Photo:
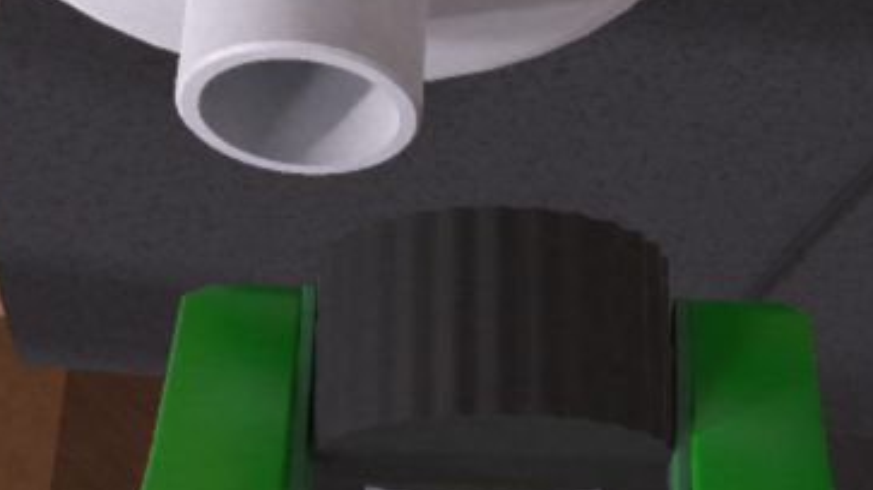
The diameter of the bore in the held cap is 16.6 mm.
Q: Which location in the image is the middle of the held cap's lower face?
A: [493, 271]
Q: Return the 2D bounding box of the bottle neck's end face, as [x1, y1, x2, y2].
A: [176, 45, 421, 175]
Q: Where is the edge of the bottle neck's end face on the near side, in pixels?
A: [295, 46]
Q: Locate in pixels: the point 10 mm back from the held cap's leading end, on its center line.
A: [494, 435]
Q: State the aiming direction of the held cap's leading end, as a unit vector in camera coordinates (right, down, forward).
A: [-0.01, -0.96, 0.28]
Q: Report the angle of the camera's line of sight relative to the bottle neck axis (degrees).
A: 59
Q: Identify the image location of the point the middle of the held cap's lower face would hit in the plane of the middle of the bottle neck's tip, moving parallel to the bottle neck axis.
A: [497, 144]
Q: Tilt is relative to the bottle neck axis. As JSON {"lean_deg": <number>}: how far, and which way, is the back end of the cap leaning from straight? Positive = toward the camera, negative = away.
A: {"lean_deg": -6}
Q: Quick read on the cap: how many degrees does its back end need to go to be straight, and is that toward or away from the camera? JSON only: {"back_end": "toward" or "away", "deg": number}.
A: {"back_end": "toward", "deg": 6}
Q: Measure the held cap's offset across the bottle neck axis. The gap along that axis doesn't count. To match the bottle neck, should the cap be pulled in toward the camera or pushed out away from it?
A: Pulled in
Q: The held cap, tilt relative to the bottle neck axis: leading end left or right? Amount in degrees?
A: 2° left
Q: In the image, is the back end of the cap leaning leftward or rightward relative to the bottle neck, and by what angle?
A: Rightward, 2°
